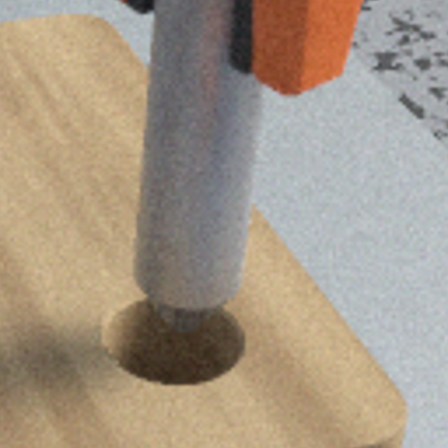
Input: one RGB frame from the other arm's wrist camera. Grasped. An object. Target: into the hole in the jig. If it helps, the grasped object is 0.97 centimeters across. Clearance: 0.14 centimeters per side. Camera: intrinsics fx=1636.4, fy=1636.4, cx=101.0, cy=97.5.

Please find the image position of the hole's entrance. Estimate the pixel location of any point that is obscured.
(173, 336)
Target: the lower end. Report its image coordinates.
(182, 325)
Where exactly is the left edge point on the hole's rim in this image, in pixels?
(105, 330)
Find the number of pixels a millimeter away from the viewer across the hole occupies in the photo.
7.0
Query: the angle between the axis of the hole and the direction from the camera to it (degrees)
50°
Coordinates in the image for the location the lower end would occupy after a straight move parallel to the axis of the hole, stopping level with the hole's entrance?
(180, 342)
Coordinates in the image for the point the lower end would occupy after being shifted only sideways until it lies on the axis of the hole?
(174, 320)
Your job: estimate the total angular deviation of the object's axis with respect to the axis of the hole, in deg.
1°
